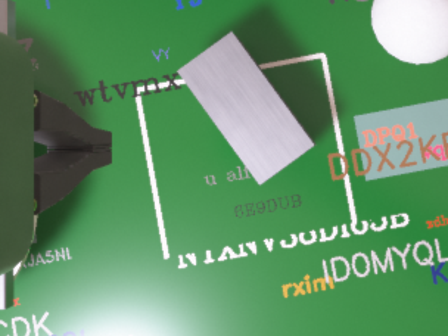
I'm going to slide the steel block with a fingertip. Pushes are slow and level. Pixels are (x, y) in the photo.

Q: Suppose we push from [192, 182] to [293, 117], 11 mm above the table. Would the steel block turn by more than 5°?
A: Yes
